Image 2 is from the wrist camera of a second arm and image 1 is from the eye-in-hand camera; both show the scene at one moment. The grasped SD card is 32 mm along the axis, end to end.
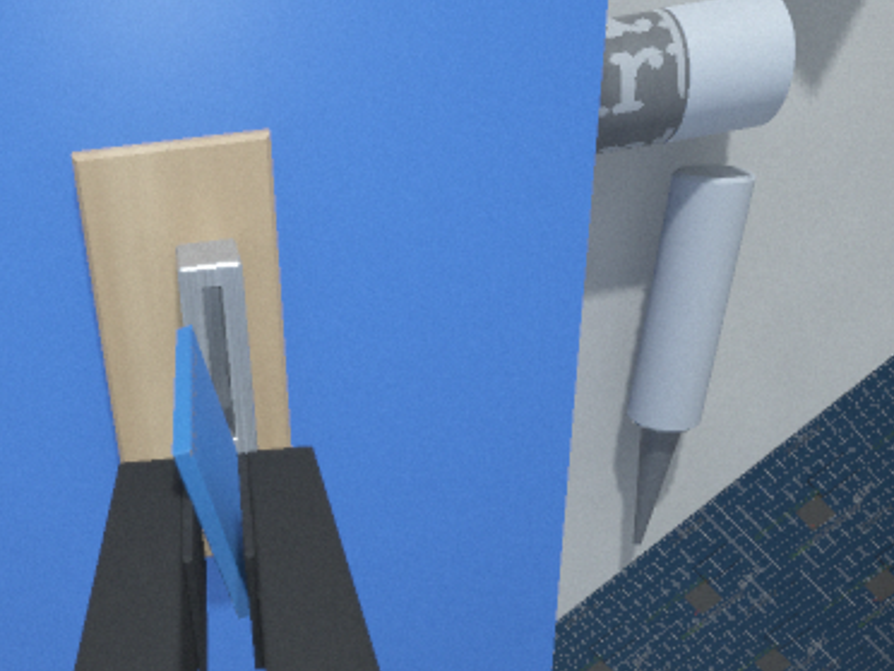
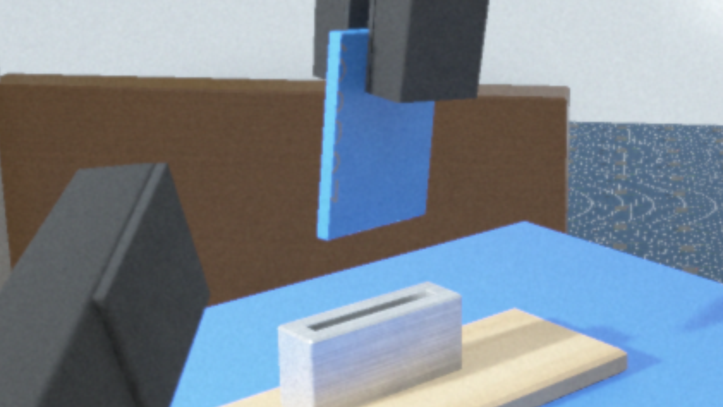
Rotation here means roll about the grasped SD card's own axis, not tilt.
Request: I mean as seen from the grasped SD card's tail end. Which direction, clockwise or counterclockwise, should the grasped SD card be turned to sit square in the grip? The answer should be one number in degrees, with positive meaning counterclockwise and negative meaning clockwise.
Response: -12
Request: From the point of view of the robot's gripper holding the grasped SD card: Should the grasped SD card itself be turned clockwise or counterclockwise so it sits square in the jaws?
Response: clockwise
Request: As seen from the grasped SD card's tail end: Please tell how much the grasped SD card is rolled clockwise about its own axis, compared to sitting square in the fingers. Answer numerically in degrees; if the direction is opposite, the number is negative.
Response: -12
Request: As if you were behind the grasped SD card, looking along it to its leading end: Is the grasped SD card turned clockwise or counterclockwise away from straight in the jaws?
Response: counterclockwise
